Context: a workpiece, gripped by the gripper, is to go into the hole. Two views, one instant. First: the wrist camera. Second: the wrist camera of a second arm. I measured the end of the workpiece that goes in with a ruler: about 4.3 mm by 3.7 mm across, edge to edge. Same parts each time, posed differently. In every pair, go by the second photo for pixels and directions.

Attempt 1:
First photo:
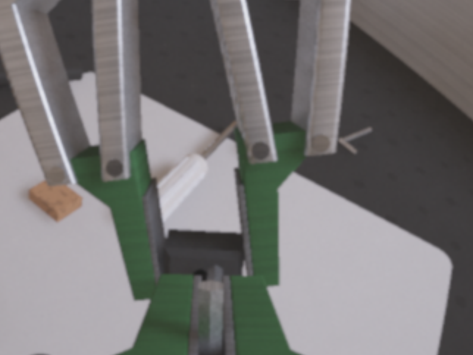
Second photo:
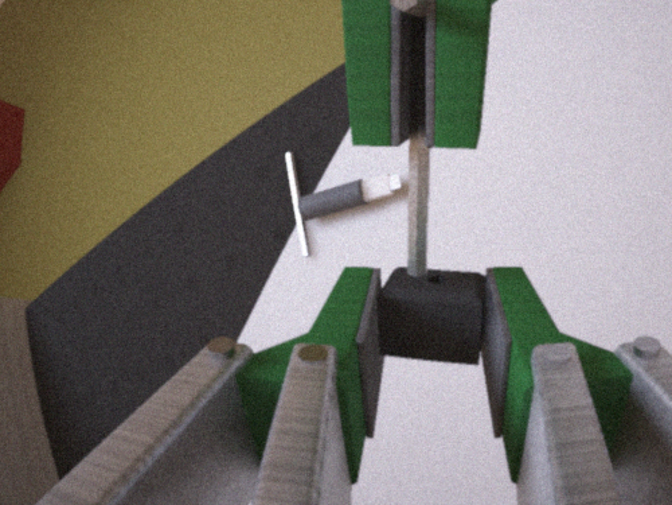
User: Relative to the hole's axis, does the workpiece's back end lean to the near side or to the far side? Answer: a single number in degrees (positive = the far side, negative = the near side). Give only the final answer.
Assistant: -4

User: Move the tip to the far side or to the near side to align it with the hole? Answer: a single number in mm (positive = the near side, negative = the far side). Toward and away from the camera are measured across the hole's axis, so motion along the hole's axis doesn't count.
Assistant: -2

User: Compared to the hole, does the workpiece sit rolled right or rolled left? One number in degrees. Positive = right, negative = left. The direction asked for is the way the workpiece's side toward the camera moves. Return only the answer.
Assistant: 2

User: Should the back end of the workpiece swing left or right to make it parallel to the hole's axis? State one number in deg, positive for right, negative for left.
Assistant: -1

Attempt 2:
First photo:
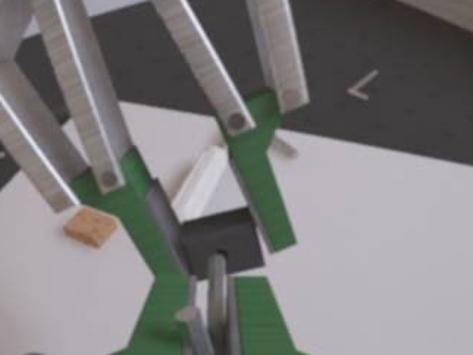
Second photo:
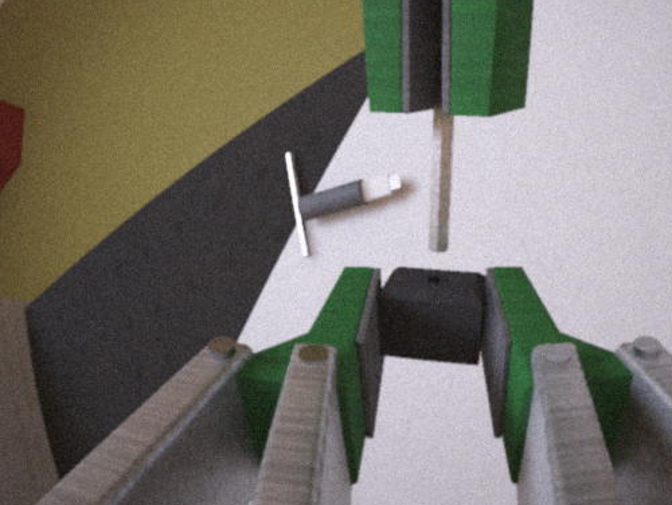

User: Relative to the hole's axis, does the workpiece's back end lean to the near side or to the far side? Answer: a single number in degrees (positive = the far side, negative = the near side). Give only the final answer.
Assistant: 2

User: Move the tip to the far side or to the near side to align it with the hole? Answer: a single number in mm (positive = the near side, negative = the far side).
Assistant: -3

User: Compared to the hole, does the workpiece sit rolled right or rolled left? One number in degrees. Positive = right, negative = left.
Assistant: -1

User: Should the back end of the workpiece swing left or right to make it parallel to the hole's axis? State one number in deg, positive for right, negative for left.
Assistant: -2

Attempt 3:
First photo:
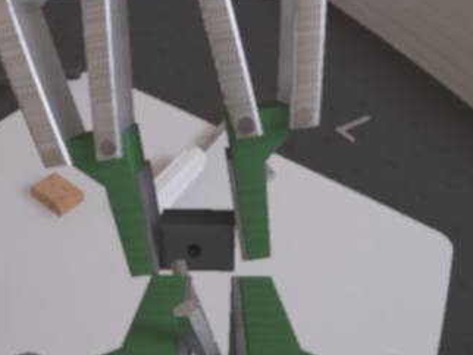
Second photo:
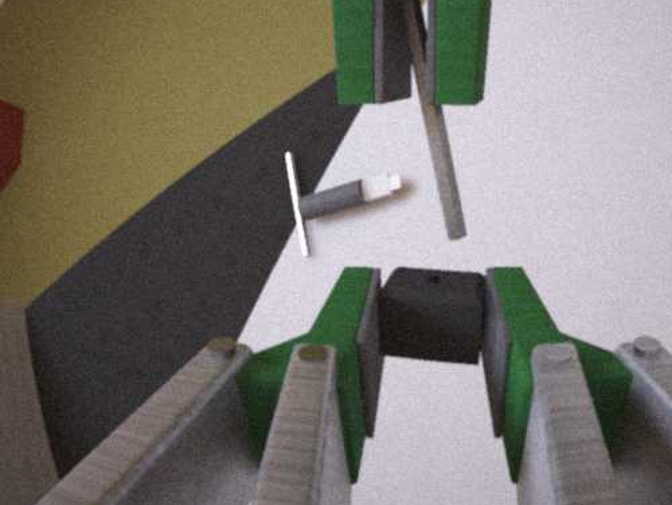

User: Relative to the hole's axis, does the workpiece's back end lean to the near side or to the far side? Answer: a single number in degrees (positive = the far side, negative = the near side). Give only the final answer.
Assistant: 2

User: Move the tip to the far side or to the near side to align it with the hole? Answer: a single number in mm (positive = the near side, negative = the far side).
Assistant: 0

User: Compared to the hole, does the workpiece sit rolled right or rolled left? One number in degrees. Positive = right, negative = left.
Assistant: 21

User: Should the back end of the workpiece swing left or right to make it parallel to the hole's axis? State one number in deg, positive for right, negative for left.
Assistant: 12

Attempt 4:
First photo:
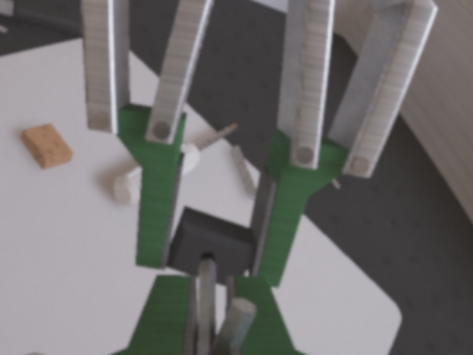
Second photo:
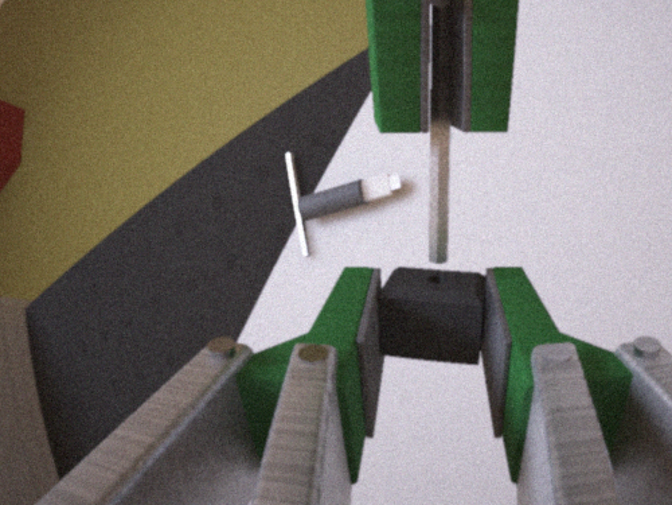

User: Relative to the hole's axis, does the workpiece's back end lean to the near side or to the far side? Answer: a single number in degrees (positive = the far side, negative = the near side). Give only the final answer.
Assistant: 0

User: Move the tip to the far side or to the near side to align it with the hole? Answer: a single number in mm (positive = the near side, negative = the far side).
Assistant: 0

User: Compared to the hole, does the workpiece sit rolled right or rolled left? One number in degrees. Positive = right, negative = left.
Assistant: 0

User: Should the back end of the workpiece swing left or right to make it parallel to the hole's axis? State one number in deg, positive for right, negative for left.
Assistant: 0

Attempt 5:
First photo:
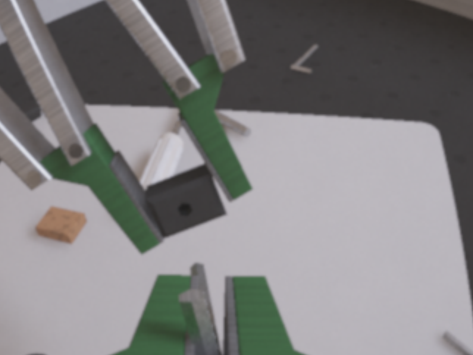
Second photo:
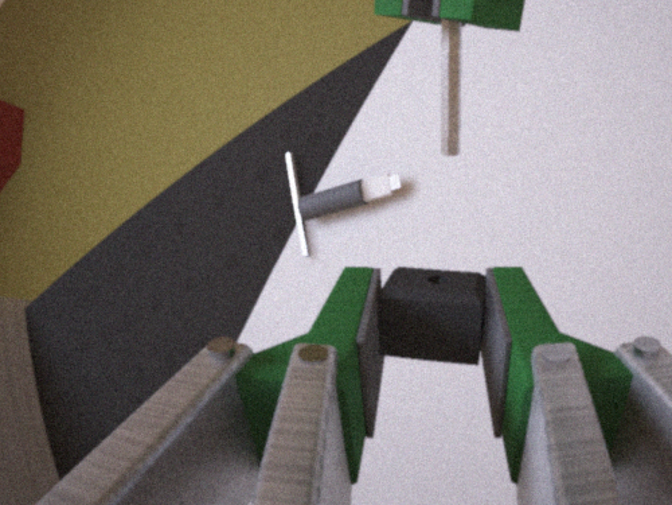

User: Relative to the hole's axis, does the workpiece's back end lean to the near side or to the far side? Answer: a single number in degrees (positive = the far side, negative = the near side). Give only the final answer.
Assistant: -3

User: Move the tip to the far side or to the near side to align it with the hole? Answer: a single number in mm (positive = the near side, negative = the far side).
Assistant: 8

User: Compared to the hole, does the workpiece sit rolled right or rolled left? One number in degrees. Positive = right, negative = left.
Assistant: -8

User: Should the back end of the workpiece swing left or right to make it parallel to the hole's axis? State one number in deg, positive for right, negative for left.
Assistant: 0

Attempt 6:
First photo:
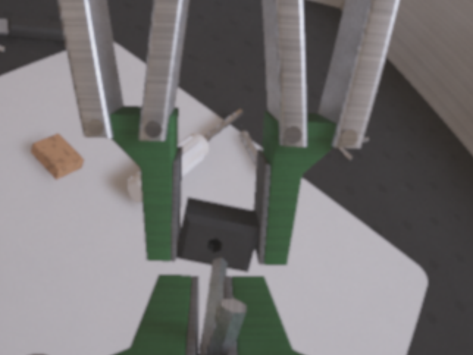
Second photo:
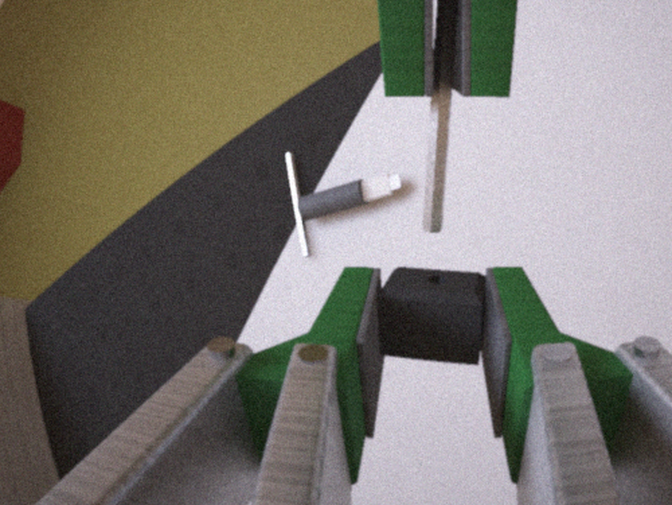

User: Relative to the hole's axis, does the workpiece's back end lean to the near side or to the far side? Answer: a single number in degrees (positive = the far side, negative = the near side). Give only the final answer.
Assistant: 0

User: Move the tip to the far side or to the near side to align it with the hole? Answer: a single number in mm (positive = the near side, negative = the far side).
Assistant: 1

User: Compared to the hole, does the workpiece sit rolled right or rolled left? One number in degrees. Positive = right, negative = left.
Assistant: -2

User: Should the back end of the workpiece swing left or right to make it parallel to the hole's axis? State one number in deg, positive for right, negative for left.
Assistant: -3
